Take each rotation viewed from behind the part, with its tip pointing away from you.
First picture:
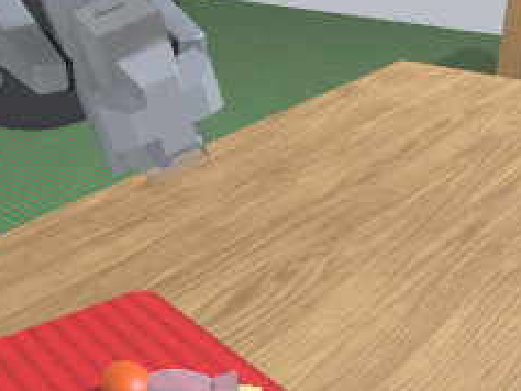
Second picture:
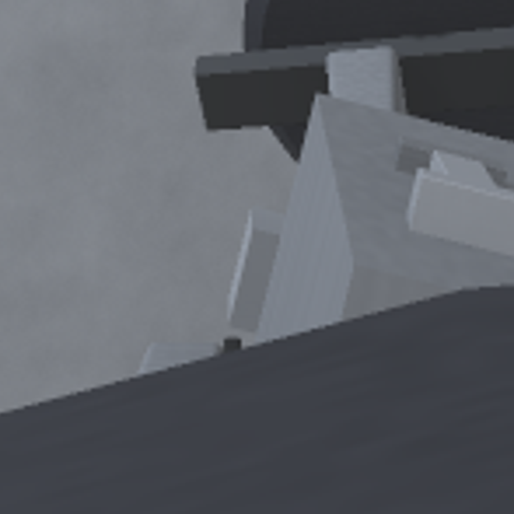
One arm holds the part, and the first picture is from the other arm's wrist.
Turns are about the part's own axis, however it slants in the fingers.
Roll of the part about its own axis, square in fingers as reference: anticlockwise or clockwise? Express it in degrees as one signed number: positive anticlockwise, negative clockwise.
-14

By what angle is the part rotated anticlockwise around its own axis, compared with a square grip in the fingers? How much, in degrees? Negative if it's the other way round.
-14
